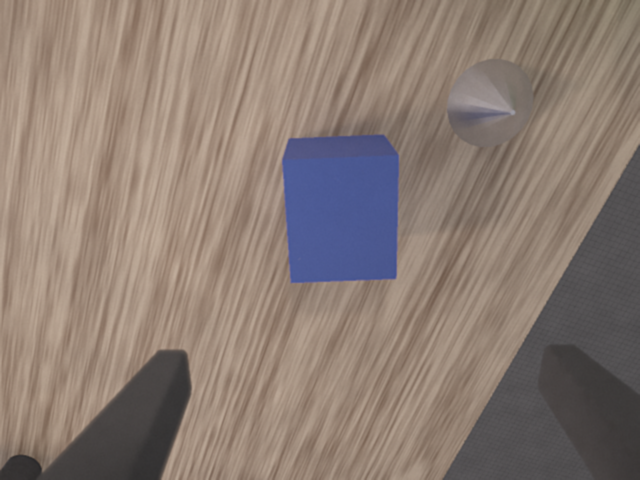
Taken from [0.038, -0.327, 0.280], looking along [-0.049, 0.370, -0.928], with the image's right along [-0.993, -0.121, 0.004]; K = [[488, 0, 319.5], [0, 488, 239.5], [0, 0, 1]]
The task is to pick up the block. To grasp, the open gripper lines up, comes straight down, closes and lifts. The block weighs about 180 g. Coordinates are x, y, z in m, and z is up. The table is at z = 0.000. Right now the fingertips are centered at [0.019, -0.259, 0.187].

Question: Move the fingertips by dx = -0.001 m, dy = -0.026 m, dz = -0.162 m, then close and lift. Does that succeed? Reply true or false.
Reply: false
